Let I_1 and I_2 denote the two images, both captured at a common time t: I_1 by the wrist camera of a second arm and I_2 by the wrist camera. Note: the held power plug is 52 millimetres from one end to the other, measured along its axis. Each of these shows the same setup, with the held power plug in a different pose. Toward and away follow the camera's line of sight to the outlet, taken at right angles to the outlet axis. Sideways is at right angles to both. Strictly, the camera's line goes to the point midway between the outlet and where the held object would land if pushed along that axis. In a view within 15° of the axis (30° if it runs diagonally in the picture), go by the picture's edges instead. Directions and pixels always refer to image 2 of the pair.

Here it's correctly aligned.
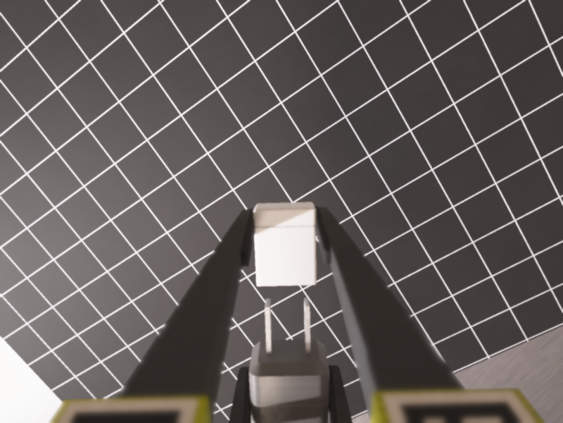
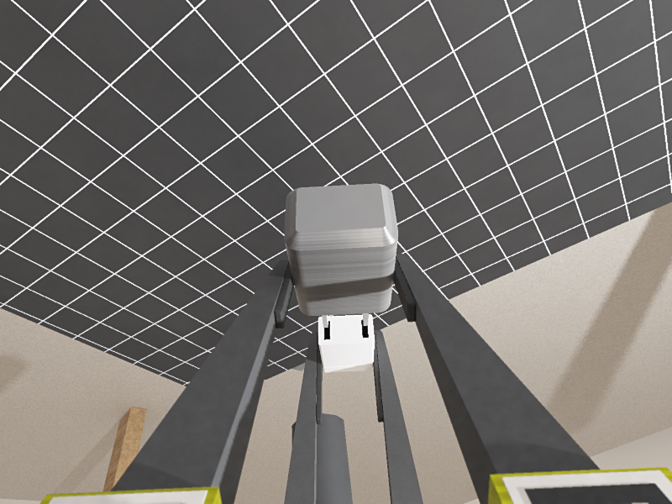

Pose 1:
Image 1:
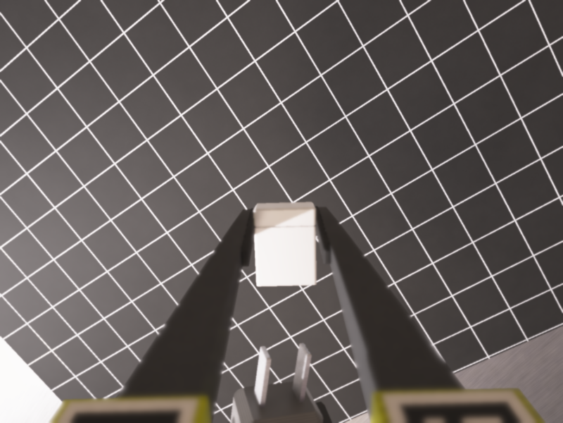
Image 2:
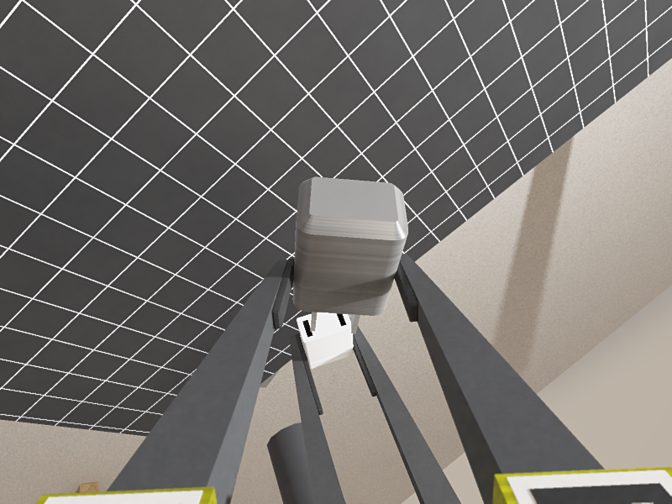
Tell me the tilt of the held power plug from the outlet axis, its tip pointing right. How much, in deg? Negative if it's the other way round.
-8
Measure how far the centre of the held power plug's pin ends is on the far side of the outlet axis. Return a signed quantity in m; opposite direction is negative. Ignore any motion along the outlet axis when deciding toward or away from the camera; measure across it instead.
-0.011
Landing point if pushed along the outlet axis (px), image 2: (335, 349)

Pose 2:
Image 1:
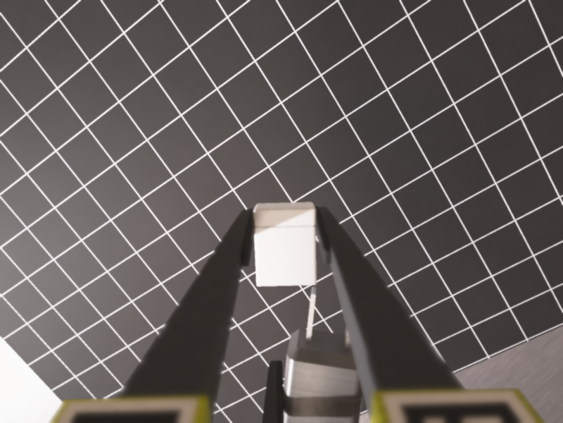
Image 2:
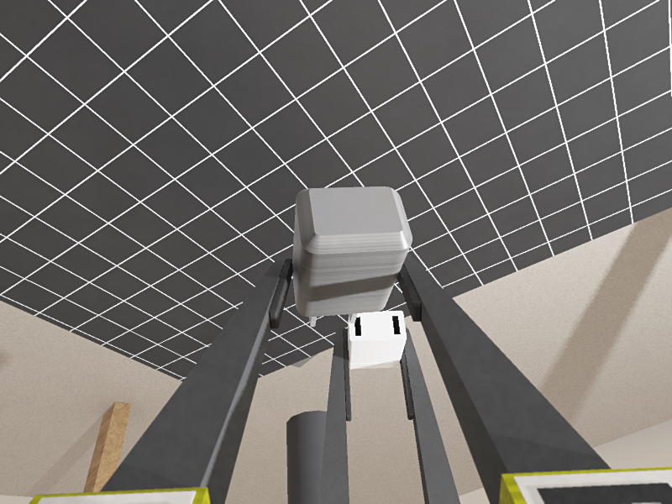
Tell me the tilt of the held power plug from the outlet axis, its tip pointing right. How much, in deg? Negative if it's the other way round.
-7
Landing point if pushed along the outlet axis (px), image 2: (331, 324)

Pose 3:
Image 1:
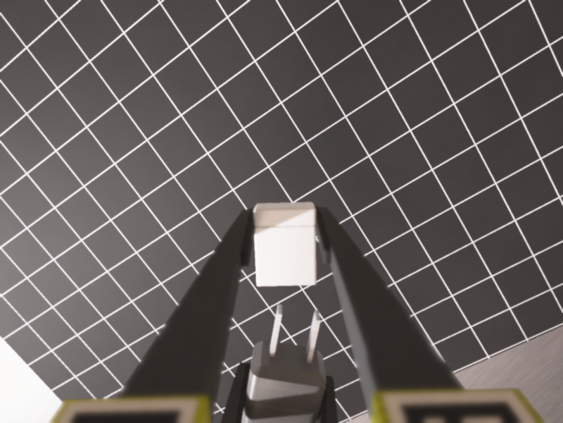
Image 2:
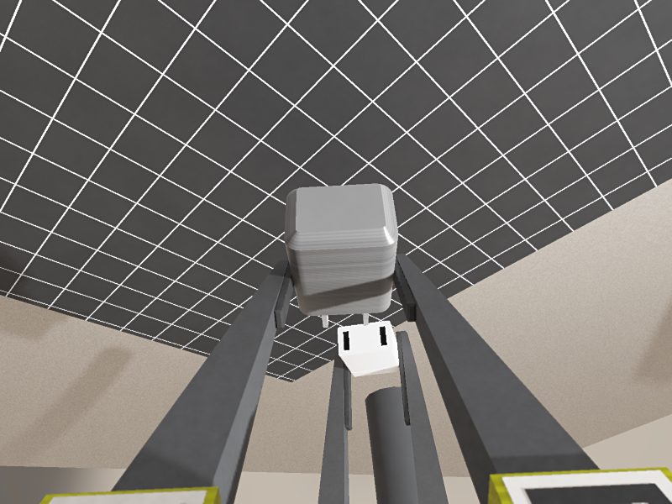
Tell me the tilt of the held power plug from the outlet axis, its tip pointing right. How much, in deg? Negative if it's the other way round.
-12
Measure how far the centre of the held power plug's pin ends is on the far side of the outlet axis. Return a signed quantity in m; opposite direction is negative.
+0.004
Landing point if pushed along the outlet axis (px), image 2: (353, 332)
